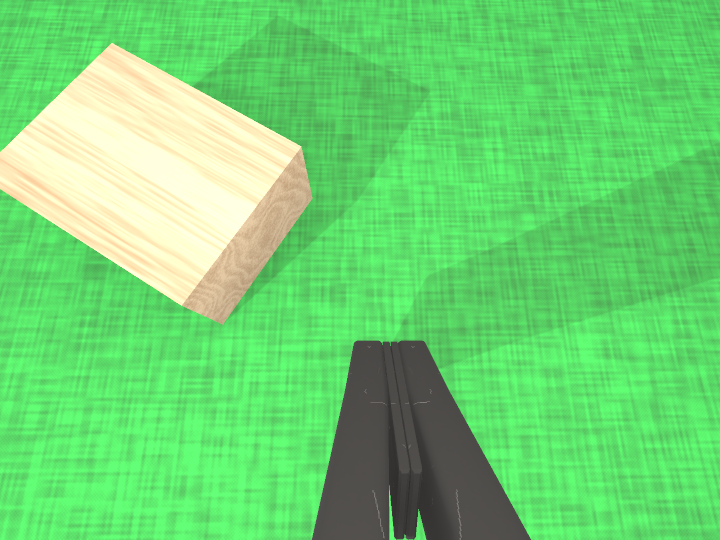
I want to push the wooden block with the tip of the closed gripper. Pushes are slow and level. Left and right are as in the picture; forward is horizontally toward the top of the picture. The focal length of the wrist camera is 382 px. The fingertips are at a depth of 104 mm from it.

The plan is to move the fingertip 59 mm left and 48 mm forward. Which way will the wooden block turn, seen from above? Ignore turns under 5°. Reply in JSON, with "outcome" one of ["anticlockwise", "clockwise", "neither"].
{"outcome": "neither"}

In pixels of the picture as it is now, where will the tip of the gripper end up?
[194, 204]
